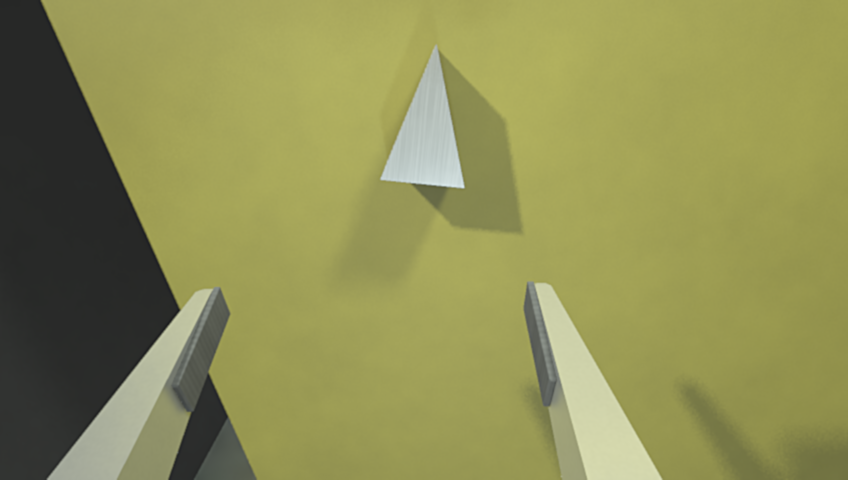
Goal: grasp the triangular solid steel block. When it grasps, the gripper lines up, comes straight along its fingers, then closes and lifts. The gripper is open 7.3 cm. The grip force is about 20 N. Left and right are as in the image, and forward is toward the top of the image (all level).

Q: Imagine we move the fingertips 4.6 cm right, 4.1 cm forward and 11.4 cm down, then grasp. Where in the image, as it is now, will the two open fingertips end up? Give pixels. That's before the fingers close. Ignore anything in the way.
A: (420, 91) and (592, 88)

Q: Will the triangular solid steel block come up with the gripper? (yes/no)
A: no

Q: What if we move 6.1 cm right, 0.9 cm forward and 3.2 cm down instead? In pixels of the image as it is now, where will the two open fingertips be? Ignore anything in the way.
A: (466, 225) and (713, 220)

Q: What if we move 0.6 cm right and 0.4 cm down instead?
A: (255, 292) and (544, 287)

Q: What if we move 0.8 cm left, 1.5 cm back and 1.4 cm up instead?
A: (176, 386) and (496, 381)

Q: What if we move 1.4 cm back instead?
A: (233, 350) and (521, 345)

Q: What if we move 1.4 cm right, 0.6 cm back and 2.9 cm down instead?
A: (311, 273) and (553, 268)

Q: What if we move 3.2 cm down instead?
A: (265, 251) and (505, 247)

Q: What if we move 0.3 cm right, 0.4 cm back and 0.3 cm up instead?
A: (236, 319) and (538, 313)
